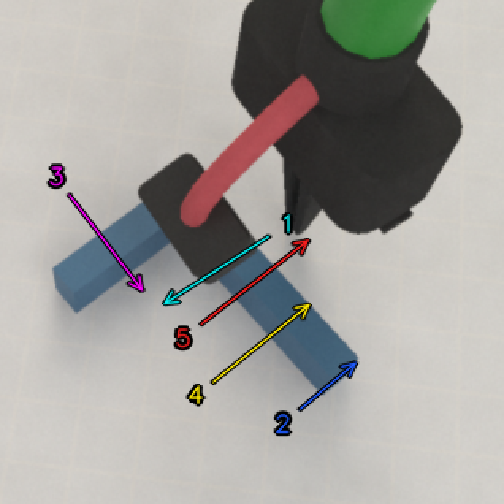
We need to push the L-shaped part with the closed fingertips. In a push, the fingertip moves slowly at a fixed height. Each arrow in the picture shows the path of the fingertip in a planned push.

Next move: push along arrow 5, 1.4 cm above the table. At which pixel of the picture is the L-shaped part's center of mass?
(206, 271)

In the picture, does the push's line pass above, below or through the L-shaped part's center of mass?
Below it

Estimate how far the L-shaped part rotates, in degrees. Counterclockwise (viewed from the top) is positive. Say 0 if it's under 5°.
27
